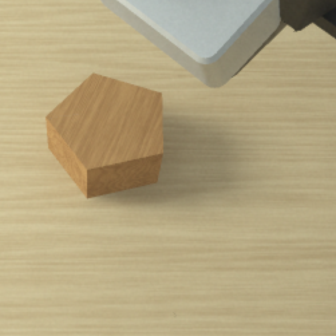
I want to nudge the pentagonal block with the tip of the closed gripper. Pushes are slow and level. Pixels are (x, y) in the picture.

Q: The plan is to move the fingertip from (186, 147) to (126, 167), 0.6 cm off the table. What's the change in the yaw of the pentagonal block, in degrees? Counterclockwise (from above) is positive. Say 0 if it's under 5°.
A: -29
